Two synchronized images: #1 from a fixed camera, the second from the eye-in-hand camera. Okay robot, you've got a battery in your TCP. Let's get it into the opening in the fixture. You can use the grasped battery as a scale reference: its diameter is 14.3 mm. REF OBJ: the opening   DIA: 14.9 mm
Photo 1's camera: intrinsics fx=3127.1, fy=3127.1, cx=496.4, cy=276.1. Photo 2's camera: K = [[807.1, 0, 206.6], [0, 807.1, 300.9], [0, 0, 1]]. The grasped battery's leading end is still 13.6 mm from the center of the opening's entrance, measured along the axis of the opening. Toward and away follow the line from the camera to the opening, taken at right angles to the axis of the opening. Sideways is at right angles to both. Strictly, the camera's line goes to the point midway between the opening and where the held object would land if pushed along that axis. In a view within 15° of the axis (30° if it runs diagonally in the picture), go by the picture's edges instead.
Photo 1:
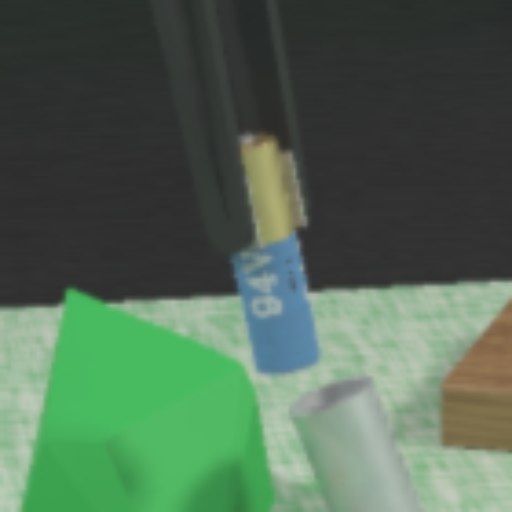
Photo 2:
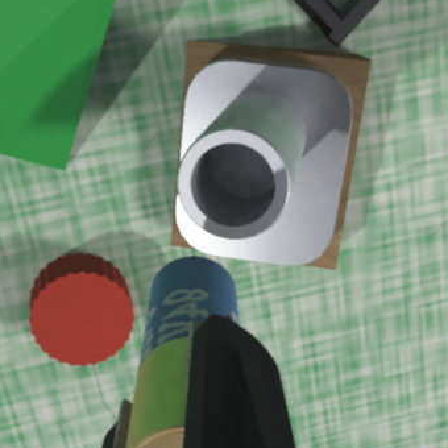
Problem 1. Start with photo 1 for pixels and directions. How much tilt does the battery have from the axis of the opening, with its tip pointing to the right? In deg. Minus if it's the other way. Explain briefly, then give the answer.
Tip at (288, 364)
50 mm back along its center line: (243, 143)
If it were straight, that would be at (204, 152)
The difference has a component of 39.4 px to the right
At about 4.73 px/mm, that's 39.4 / 4.73 = 8.3 mm
Its rear end leans asin(8.3 / 50) = 10° that way, so its tip points to the left
Answer: -10

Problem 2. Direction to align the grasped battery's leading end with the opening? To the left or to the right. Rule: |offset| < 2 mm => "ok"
right

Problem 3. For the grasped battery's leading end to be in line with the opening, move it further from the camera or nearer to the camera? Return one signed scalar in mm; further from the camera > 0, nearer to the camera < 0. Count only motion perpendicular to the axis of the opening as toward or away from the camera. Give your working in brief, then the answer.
Photo 1: tip at (288, 364), opening at (330, 394)
Photo 2: tip at (193, 295), opening at (232, 185)
Let g be the gap along the axis, d the offset away from photo 1's camera, and s the offset to the right in photo 1
s ≈ -6.0 mm
In photo 1 it looks 9.3 mm out along the axis: 0.97 g + 0.26 d = 9.3
In photo 2 it looks 18.8 mm out along the axis: 0.28 g - 0.79 d - 0.55 s = 18.8
Solving: g = 13.6 mm, d = -14.8 mm
Answer: 14.8

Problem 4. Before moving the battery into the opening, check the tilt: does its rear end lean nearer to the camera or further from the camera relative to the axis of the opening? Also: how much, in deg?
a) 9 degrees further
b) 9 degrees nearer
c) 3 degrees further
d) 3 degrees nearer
d
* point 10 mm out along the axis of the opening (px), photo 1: (314, 353)
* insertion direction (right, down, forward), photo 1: [0.34, 0.91, 0.24]
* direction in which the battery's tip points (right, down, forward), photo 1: [0.17, 0.94, 0.28]
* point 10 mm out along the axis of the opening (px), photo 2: (223, 200)
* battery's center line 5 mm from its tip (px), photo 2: (193, 307)
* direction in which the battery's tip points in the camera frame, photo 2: [0.00, -0.42, 0.91]
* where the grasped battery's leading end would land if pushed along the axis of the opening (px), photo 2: (207, 267)
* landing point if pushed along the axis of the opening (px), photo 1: (311, 420)

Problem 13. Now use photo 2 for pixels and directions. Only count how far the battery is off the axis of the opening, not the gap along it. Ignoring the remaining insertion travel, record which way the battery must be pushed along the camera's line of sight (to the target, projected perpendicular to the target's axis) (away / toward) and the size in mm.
Toward, 15.7 mm

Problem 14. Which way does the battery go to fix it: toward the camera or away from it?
Toward the camera, 15.7 mm.

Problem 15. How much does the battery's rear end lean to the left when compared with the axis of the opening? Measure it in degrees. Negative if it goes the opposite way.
-10
